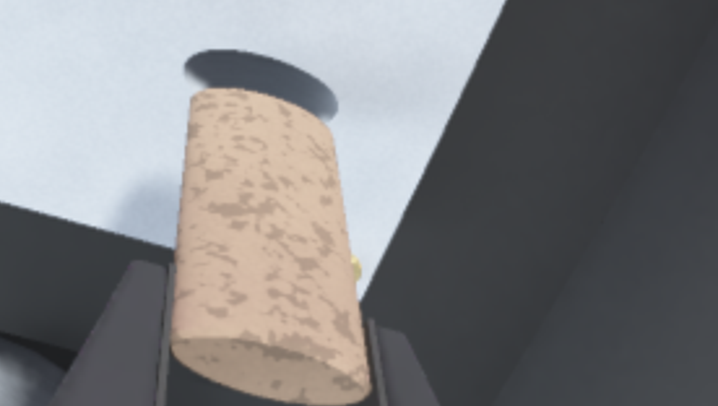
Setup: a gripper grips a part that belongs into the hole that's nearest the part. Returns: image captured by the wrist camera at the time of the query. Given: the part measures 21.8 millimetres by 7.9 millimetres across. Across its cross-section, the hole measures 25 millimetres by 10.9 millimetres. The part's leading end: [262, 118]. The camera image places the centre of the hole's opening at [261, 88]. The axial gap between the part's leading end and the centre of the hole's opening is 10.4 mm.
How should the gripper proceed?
It's lined up and straight, so guide it straight in.

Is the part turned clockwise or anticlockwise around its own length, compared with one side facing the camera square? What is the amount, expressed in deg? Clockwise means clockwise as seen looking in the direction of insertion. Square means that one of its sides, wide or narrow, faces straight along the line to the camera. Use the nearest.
Clockwise, 21 deg

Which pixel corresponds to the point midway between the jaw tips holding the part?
[260, 321]

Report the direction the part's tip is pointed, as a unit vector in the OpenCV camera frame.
[-0.01, -0.61, 0.79]

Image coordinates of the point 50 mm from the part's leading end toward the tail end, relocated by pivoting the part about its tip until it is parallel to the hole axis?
[269, 326]

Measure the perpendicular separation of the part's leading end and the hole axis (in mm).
0 mm
